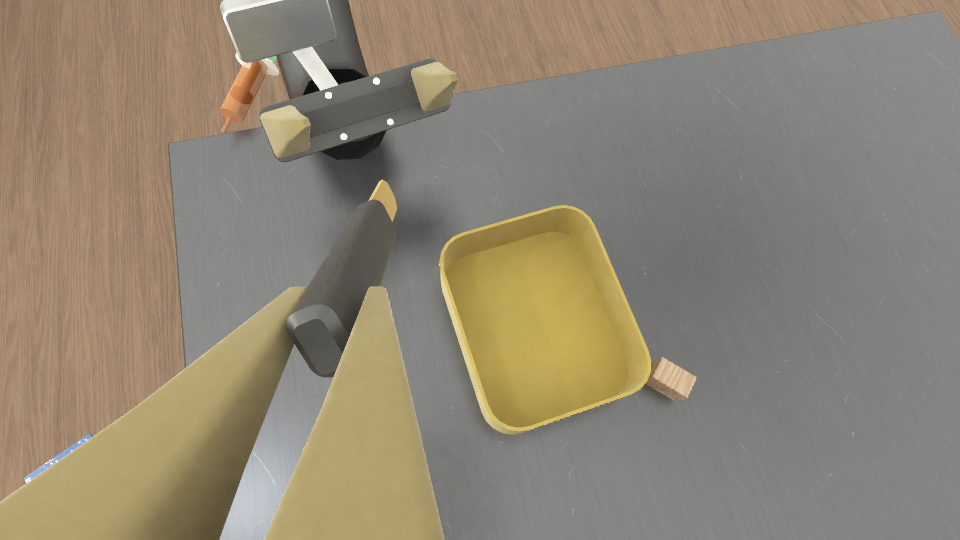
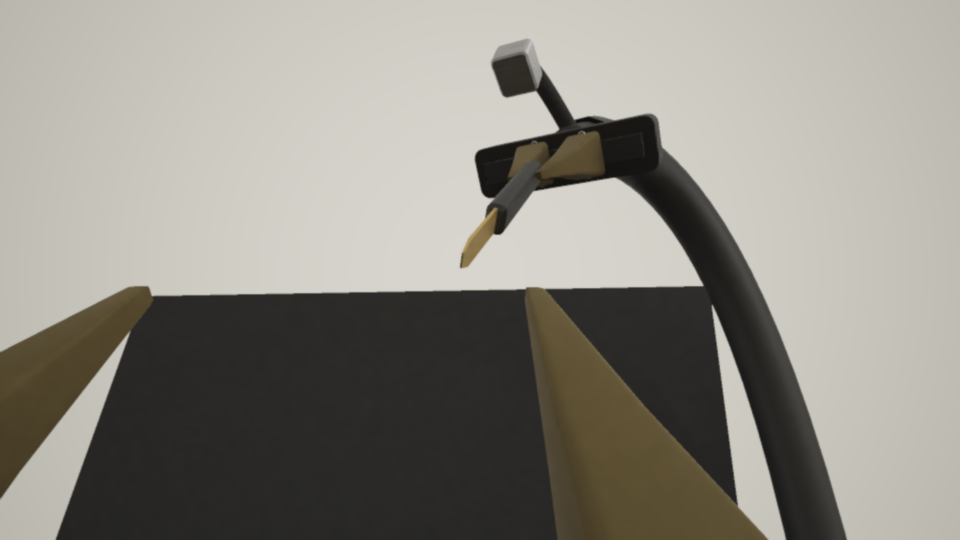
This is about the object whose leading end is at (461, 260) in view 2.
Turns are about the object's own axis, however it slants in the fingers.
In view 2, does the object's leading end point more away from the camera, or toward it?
toward
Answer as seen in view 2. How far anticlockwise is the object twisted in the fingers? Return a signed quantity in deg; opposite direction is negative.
-23.7
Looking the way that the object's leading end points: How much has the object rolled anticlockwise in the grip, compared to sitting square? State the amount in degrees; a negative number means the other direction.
23.7
